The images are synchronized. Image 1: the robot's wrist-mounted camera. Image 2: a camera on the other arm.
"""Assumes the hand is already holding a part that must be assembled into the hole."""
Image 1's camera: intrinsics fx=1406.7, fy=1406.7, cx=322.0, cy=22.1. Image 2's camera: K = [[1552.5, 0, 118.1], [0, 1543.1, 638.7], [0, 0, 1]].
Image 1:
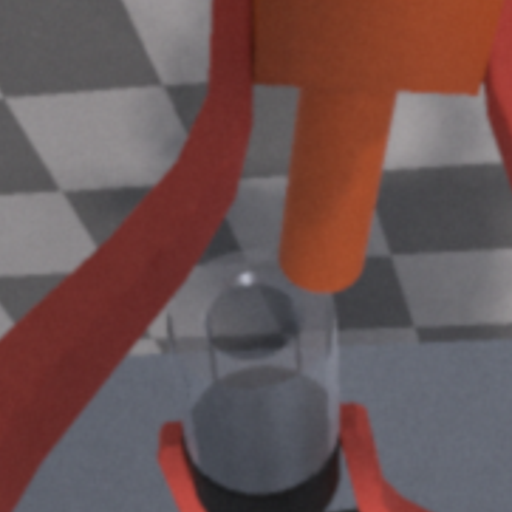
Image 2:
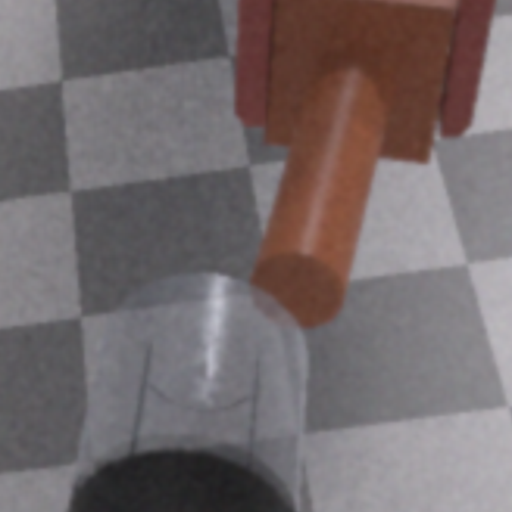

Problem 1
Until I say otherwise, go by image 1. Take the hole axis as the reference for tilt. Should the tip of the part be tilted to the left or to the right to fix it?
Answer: The tip should be tilted to the right.
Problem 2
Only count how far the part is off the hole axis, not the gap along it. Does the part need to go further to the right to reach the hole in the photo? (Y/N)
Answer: N
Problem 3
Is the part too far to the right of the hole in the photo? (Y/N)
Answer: Y
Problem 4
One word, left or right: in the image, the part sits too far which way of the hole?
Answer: right
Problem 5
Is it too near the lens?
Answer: Yes
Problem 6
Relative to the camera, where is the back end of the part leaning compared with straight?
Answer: Toward the camera
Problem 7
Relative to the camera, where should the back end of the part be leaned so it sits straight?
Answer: Away from the camera
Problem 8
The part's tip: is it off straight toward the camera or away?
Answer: Away, by 4°.
